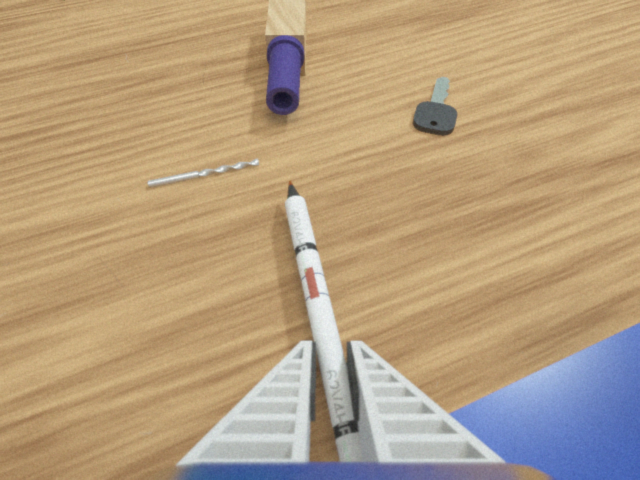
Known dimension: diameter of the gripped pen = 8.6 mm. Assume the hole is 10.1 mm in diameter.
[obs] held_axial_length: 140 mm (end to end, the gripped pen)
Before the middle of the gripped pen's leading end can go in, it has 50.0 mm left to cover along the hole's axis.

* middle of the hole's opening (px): (282, 101)
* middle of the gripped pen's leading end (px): (289, 181)
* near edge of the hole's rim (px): (282, 92)
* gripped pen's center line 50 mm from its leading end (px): (311, 274)
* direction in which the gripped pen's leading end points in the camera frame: [-0.20, -0.78, 0.59]
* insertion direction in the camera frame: [0.00, -0.81, 0.58]
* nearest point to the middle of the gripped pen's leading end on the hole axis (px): (277, 175)
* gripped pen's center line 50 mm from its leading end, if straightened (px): (285, 279)
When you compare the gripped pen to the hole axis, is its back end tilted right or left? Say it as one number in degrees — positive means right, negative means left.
11
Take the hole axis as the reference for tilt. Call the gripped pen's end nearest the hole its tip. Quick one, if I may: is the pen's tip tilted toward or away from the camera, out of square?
Away
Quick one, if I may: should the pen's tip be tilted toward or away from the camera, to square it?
Toward
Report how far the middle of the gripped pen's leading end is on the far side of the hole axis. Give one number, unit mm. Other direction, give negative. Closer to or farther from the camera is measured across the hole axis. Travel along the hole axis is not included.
3
